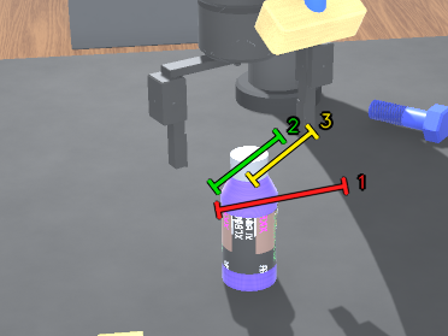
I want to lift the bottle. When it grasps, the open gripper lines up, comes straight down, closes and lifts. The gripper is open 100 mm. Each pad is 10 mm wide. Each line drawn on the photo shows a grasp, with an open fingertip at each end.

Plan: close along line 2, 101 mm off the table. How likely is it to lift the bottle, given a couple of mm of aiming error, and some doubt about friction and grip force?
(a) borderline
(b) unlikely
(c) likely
c
